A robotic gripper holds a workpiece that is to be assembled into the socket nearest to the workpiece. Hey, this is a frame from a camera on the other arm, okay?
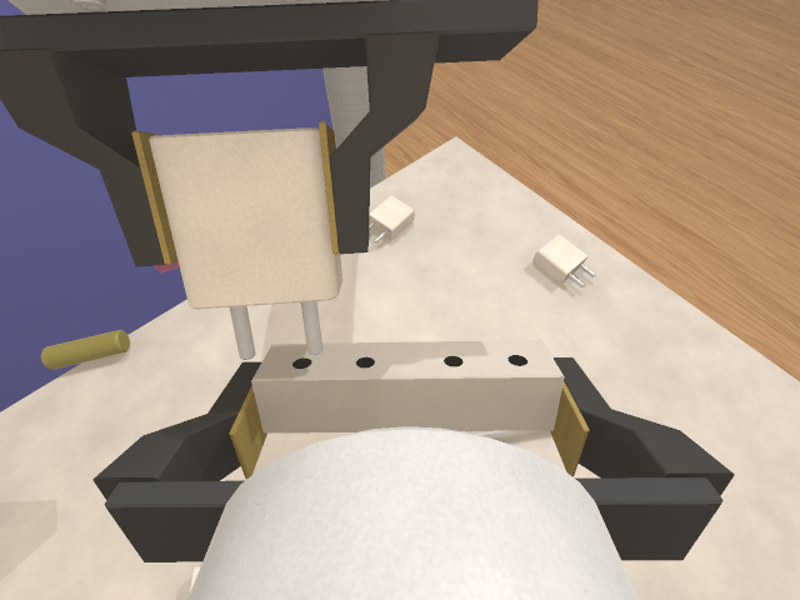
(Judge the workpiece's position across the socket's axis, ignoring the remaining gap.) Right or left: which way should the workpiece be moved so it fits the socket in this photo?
right
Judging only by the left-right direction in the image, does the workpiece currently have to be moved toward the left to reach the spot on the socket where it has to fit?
No
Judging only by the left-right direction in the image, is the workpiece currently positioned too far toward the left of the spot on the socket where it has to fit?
Yes
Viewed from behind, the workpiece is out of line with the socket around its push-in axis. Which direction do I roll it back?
Clockwise
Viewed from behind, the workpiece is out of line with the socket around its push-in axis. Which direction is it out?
Counterclockwise
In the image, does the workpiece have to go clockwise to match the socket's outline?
Yes.
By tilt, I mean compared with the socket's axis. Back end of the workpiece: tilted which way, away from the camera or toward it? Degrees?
Away from the camera, 7.2°
